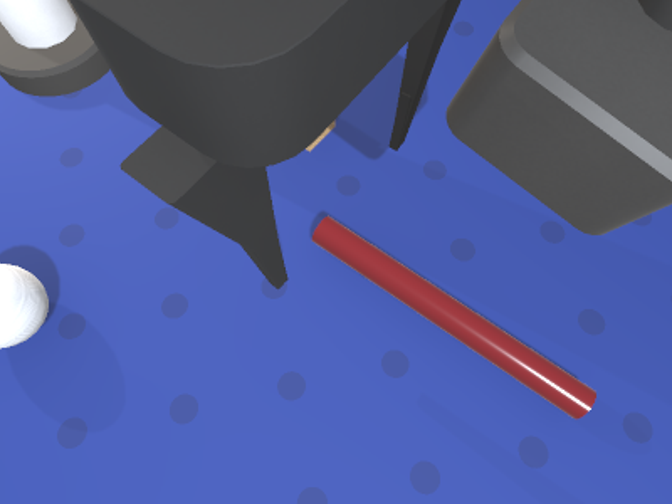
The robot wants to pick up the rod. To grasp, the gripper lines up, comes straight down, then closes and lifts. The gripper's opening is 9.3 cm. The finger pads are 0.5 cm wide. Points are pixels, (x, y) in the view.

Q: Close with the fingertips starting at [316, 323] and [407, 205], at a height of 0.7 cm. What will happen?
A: It's held firmly, and lifts cleanly.
